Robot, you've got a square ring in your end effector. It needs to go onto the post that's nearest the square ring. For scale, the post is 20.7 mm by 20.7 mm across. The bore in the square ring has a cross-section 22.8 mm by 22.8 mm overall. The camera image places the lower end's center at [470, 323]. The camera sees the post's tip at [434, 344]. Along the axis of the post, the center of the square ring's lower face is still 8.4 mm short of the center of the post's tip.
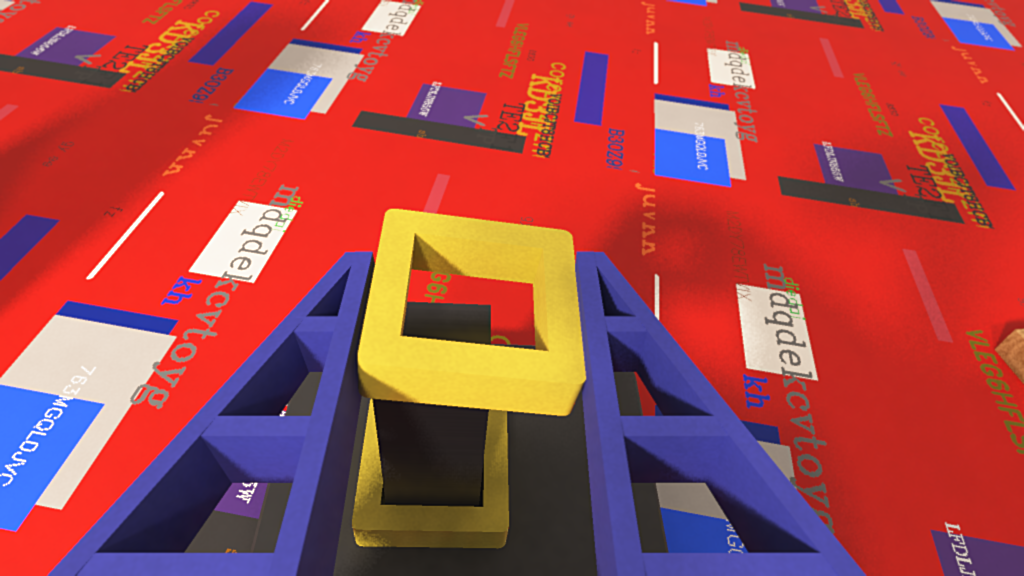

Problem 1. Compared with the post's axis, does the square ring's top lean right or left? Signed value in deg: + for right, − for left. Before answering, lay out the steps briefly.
Lower end at [470, 323]
10 mm back along its center line: [478, 285]
If it were straight, that would be at [473, 284]
The difference has a component of 5.4 px right
At about 6.14 px/mm, that's 5.4 / 6.14 = 0.9 mm
Its top leans asin(0.9 / 10) = 5° that way, so its lower end points left
=> 5

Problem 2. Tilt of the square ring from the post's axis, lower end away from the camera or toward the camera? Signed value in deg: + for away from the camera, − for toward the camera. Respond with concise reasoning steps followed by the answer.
If it were straight, the square ring would be seen about 40° from end-on
It's seen about 40° from end-on
Its top leans 40 - 40 = 0°
=> 0

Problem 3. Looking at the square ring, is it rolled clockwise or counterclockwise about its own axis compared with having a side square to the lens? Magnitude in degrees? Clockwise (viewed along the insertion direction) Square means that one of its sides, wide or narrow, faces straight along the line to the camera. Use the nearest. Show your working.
Across its lower end, its midline runs from [372, 313] to [565, 334]
Square to the camera, that would run from [374, 304] to [565, 342]
So it's rolled about 7° counterclockwise
=> counterclockwise, 7 degrees

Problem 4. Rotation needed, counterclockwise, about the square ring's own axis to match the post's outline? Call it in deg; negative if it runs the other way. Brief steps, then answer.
Across its lower end, its midline runs from [372, 313] to [565, 334]
Matched to the post, that would run from [371, 314] to [565, 332]
So it's rolled about 1° clockwise
=> 1

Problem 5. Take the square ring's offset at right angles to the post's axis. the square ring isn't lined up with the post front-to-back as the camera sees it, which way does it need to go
back, away from the camera

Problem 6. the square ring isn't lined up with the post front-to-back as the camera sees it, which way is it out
forward, toward the camera
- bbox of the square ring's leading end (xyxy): [356, 244, 572, 417]
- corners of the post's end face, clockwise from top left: [384, 300], [490, 304], [490, 393], [370, 389]
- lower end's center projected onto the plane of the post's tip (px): [468, 353]
